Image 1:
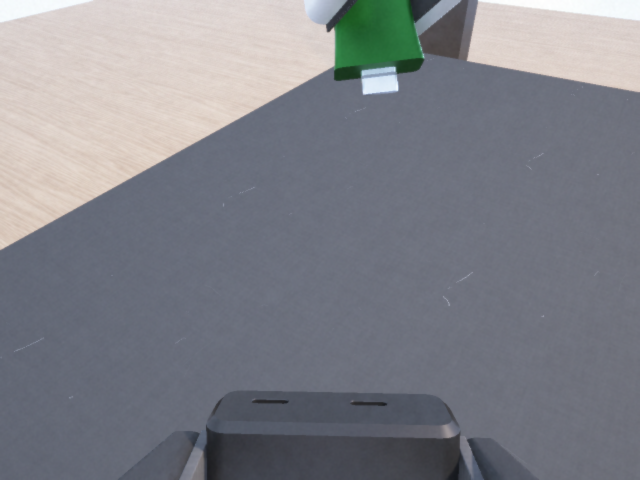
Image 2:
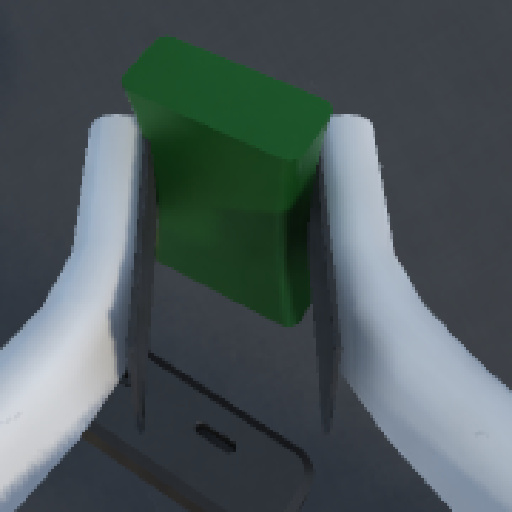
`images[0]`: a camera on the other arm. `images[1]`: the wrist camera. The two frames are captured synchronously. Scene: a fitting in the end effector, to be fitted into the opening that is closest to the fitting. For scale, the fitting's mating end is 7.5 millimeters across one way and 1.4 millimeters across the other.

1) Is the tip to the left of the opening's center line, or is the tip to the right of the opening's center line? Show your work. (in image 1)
Tip at (380,93), opening at (368,403)
Gap along the axis ≈ 67.4 mm
Pushed straight in, it lands at (374,396)
Its miss has a component of 5.9 px right
Scale that way ≈ 4.49 px/mm
Offset = 5.9 / 4.49 = 1.3 mm
So: Right

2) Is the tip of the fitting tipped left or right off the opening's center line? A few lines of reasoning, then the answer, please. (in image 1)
Tip at (380,93)
10 mm back along its center line: (375,46)
If it were straight, that would be at (381,44)
The difference has a component of 6.4 px left
At about 4.75 px/mm, that's 6.4 / 4.75 = 1.3 mm
Its rear end leans asin(1.3 / 10) = 7° that way, so its tip points right
So: Right

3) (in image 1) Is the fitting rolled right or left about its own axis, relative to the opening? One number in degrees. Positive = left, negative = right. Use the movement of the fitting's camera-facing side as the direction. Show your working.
Across its tip, its midline runs from (363,95) to (397,91)
Matched to the opening, that would run from (363,95) to (398,90)
So it's rolled about 1° right
So: -1

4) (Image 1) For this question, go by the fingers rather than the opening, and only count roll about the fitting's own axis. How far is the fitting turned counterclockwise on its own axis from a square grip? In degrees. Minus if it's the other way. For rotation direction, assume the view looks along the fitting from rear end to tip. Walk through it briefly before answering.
Across its tip, its midline runs from (363,95) to (397,91)
Square in the fingers, that would run from (366,91) to (394,94)
So it's rolled about 32° clockwise
So: -32

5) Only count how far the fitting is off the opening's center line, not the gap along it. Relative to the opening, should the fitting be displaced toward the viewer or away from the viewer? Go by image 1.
Toward the viewer

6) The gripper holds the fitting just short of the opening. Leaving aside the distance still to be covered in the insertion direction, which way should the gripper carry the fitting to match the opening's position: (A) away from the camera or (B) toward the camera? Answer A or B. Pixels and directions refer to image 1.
B
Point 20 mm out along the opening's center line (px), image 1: (370,314)
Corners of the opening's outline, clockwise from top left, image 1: (350,400), (386,401), (387,405), (350,404)
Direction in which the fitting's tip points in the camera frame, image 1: [0.12, 0.99, -0.01]
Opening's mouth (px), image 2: (215,437)
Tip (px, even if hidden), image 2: (238,289)
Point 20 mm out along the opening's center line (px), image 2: (215,408)
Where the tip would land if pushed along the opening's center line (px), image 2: (233,427)

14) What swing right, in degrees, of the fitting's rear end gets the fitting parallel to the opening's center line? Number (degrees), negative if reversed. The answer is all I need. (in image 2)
+3

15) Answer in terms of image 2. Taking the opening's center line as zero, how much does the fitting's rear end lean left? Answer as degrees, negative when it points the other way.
+3

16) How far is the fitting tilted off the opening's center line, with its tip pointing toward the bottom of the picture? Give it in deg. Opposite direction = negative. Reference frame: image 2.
+9
